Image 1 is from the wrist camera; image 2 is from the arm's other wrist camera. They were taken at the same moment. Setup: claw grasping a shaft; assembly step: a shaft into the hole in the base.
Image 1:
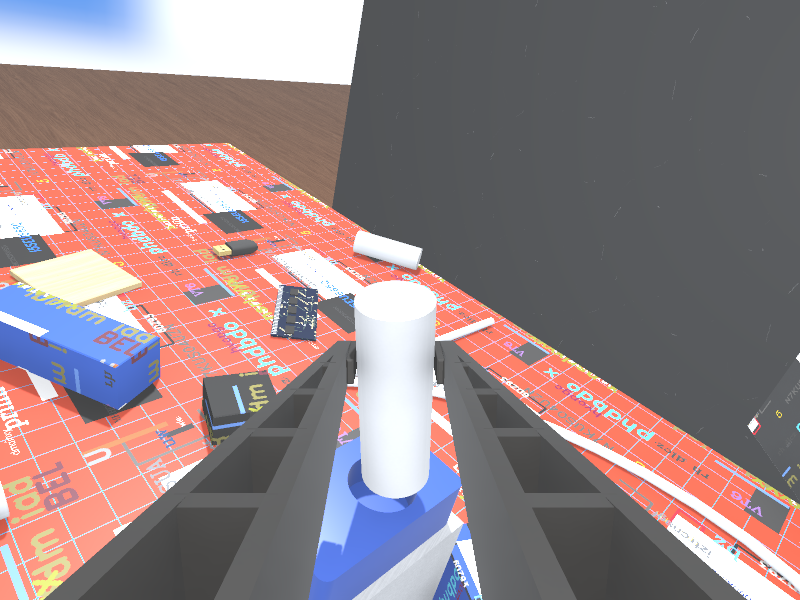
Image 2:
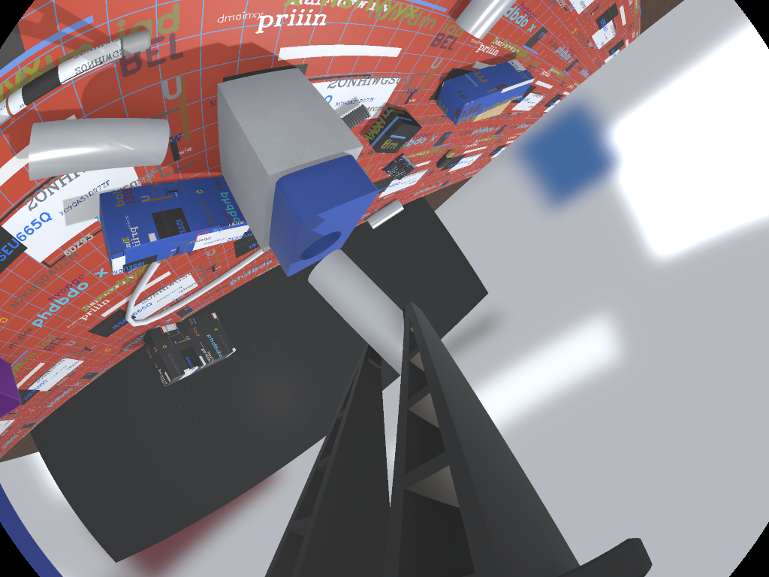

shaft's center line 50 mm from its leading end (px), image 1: [395, 346]
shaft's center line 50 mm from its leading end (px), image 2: [397, 339]
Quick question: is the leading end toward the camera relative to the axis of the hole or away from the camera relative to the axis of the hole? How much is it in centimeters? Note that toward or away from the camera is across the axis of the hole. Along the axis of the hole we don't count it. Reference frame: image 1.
toward, 0.33 cm
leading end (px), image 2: [325, 265]
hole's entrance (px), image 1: [382, 482]
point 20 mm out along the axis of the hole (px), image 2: [342, 278]
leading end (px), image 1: [395, 470]
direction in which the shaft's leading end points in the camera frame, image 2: [-0.71, -0.70, 0.07]
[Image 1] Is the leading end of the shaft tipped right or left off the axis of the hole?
right
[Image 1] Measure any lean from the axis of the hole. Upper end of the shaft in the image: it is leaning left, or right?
left
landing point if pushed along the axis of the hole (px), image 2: [314, 248]
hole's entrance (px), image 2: [320, 246]
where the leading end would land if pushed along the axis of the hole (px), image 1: [389, 492]
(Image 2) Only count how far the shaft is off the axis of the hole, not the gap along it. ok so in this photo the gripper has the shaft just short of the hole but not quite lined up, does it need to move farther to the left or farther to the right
farther to the right
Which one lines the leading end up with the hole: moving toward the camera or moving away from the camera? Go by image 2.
away
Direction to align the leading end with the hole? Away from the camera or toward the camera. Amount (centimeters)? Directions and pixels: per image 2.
away, 0.26 cm
